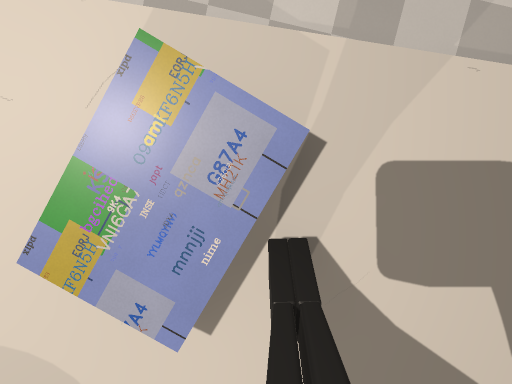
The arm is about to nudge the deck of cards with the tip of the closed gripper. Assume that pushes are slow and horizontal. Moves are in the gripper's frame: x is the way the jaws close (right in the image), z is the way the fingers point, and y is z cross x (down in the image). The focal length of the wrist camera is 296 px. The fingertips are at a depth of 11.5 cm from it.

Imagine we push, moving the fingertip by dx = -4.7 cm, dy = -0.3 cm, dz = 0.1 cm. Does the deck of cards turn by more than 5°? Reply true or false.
true

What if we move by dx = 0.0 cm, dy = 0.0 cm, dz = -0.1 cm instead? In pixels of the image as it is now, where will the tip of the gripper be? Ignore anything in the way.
[287, 259]
